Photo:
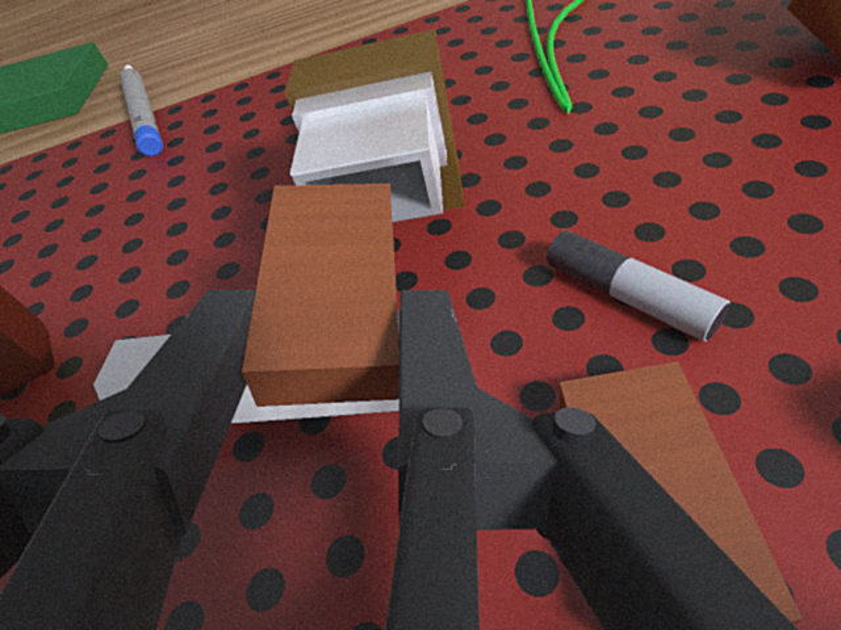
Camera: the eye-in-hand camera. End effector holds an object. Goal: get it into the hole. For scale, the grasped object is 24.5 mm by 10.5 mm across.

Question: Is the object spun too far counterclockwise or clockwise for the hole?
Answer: Clockwise
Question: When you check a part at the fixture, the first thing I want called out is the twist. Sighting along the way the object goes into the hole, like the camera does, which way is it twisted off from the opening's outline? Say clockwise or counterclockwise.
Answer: clockwise
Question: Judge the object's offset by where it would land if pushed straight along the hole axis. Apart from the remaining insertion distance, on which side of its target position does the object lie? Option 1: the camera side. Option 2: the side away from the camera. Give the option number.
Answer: 1
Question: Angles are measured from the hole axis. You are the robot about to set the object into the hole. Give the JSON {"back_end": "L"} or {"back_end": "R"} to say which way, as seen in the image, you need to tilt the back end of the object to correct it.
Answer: {"back_end": "L"}
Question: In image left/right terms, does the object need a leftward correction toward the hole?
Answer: No
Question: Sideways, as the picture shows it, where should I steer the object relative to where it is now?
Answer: Further right
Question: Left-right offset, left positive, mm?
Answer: 7.6 mm
